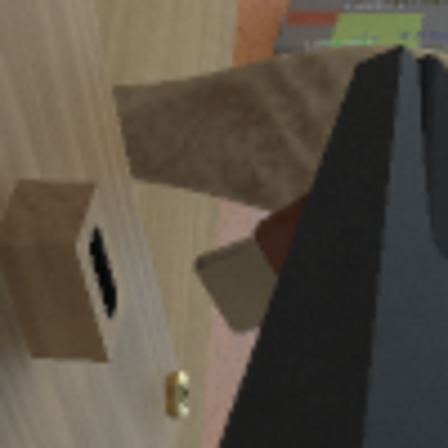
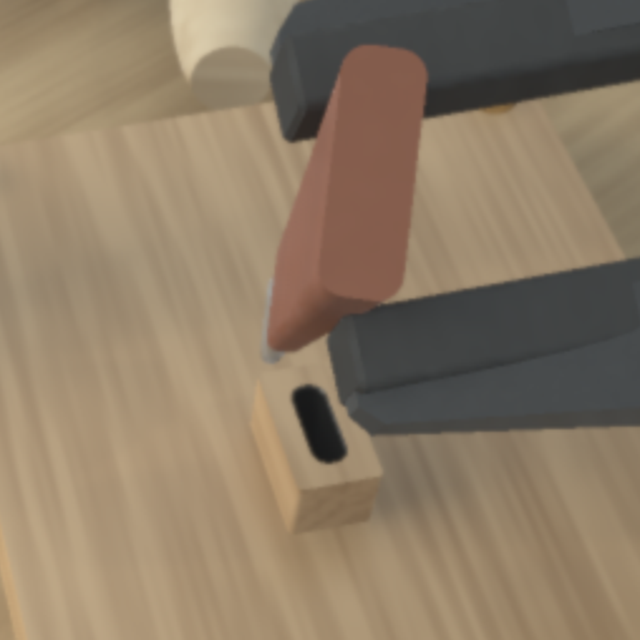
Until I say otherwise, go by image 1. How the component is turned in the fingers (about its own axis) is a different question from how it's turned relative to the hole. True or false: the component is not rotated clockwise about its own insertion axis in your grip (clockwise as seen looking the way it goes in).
False
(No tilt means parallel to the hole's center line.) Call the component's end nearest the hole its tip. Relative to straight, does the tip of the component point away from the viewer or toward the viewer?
away
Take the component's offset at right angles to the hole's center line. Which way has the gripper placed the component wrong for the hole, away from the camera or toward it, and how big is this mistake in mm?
Away from the camera, 7 mm.
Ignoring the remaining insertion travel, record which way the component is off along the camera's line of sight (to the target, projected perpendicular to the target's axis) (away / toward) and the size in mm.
Away, 7 mm
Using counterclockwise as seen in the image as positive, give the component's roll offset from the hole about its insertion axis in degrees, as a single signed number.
-18.6
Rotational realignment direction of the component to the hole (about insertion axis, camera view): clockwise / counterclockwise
counterclockwise
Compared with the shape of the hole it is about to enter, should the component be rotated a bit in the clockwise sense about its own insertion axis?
No
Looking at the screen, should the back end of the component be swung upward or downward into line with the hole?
downward
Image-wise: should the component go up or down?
Up
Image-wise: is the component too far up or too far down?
Too far down
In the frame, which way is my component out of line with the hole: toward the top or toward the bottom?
bottom
